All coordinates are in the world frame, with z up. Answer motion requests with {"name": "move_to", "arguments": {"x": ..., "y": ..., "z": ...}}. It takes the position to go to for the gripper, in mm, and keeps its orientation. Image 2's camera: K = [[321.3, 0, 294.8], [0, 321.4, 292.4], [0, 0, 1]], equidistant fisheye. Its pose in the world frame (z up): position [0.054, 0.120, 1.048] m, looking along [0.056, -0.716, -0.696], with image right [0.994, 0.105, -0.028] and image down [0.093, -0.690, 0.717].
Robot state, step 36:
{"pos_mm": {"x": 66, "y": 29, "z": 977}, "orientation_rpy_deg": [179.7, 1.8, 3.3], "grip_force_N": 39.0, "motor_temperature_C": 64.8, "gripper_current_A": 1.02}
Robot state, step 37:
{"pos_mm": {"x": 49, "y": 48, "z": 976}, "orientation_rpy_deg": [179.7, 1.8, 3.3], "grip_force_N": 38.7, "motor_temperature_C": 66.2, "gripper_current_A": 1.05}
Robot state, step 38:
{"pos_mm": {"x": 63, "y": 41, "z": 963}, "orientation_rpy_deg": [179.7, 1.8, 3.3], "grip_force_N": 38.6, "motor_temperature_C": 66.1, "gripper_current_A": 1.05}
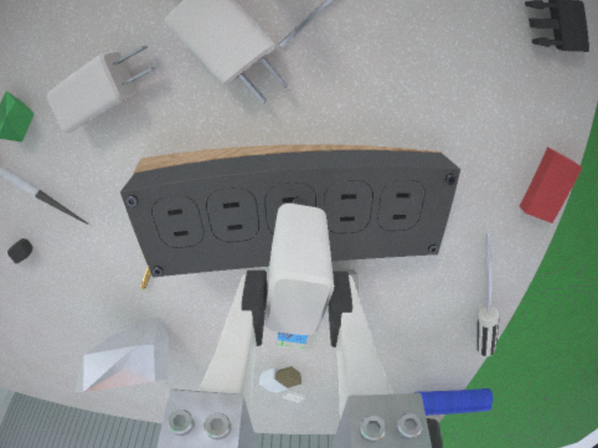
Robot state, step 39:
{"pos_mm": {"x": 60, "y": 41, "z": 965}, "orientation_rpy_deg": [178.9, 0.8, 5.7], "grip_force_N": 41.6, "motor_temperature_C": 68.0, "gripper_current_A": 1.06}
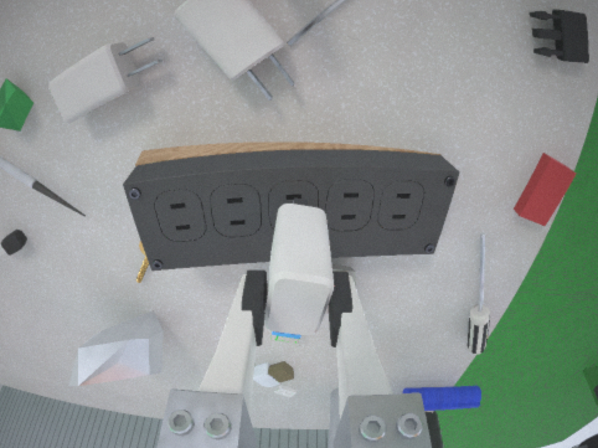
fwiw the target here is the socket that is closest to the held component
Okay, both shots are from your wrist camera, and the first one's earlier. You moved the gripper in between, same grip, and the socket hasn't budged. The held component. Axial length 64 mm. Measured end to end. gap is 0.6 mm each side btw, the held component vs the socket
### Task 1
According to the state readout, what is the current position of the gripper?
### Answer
{"x": 60, "y": 41, "z": 965}
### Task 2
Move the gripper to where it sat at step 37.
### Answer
{"name": "move_to", "arguments": {"x": 49, "y": 48, "z": 976}}
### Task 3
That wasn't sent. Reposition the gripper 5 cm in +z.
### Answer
{"name": "move_to", "arguments": {"x": 60, "y": 41, "z": 1015}}
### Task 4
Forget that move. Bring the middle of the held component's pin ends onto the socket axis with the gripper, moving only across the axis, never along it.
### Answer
{"name": "move_to", "arguments": {"x": 58, "y": 41, "z": 965}}
